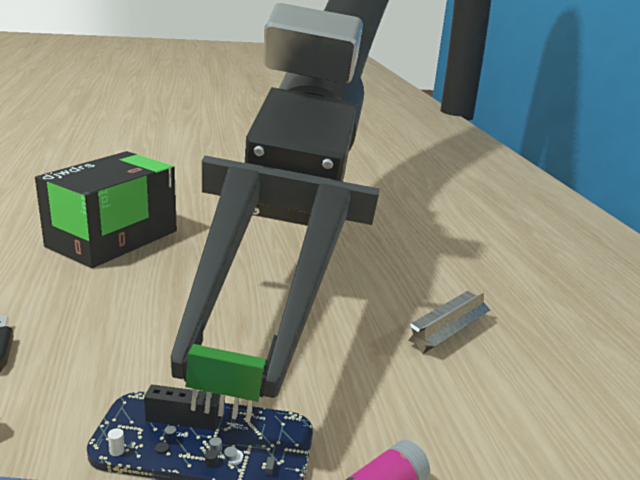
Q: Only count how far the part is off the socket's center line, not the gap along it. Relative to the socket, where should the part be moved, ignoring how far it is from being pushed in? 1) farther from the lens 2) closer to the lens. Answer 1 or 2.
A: 1
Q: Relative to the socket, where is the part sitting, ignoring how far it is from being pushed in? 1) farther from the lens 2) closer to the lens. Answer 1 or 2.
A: 2
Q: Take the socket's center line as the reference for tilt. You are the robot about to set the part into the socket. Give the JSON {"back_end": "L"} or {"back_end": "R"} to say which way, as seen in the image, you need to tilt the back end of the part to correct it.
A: {"back_end": "L"}
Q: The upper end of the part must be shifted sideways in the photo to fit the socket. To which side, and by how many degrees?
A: Left, 5°
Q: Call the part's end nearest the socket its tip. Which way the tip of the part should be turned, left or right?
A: It should be turned to the right.
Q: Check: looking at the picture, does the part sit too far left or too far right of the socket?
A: Too far right
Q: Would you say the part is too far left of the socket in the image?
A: No
